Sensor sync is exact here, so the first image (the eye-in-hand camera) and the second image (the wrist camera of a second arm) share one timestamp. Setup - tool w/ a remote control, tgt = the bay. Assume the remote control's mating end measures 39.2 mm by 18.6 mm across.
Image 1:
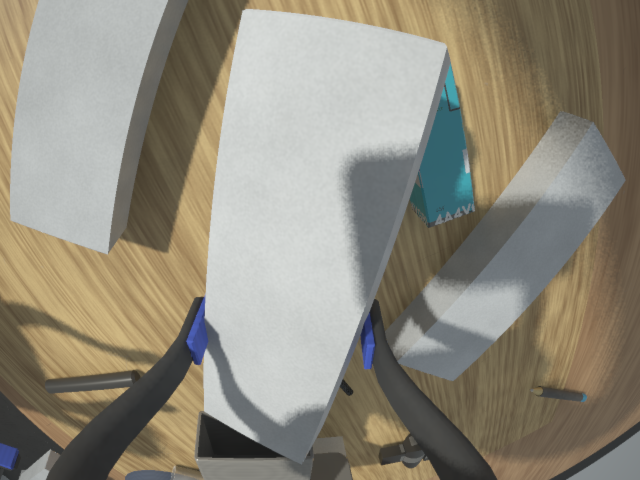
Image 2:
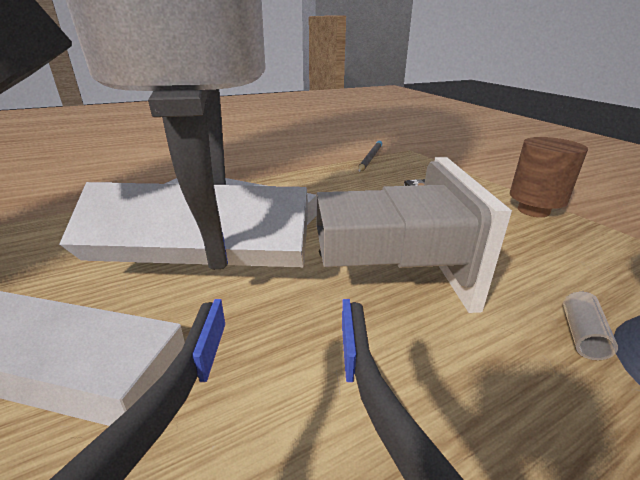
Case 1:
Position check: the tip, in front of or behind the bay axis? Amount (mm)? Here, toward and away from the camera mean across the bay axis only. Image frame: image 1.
Behind, 1 mm
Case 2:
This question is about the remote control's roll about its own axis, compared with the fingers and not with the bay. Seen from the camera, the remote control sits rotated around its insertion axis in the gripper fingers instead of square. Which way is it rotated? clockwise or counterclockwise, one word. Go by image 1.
clockwise
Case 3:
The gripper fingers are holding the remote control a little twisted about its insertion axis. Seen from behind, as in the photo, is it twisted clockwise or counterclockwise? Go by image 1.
Clockwise
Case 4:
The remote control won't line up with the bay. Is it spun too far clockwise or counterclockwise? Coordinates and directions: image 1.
It's spun 31° too far clockwise.
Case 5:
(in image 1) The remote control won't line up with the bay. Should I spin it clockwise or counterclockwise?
Spin it 31° counterclockwise.
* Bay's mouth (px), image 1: (253, 435)
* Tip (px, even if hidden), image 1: (263, 421)
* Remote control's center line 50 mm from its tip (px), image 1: (284, 321)
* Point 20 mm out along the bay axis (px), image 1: (249, 405)
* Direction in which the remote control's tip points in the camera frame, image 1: [-0.22, 0.87, 0.45]
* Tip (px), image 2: (305, 226)
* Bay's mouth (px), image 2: (319, 227)
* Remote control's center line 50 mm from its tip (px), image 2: (213, 224)
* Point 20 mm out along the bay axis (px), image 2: (281, 228)
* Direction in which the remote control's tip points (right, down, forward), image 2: [1.00, 0.03, -0.04]
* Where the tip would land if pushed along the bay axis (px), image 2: (319, 226)
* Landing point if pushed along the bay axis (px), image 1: (264, 431)
